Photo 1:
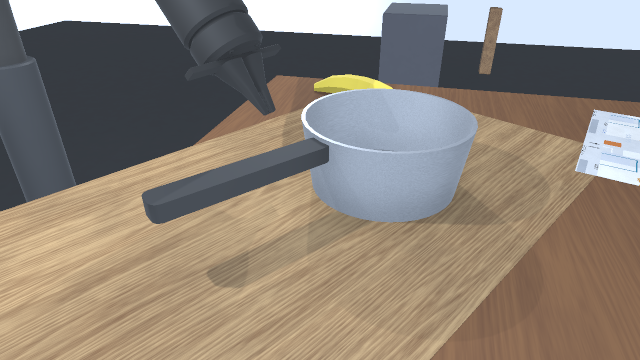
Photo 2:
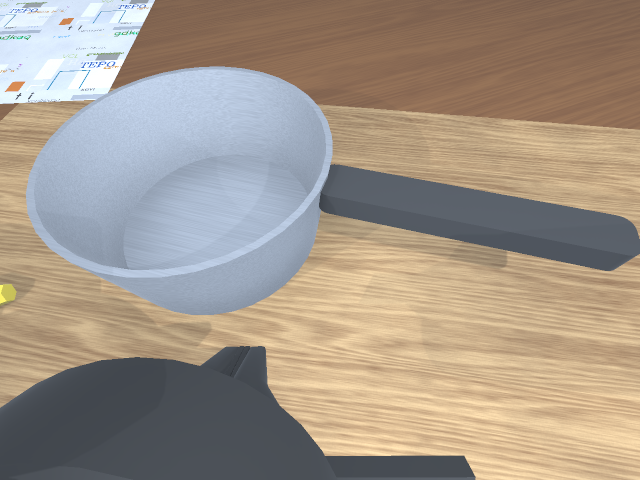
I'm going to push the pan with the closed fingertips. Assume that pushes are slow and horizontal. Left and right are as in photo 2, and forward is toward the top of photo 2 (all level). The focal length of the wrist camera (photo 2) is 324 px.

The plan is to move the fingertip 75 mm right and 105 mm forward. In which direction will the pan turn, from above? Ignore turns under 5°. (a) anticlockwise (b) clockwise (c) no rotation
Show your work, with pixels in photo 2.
The push goes from [245, 350] to [405, 154].
In photo 2, it goes mostly up.
The center of mass is at [222, 201]. Projected to the push's height, it's at [206, 160].
The push's line passes right of the center of mass.
Pushing up, right of the center of mass, turns it counterclockwise.
Answer: a
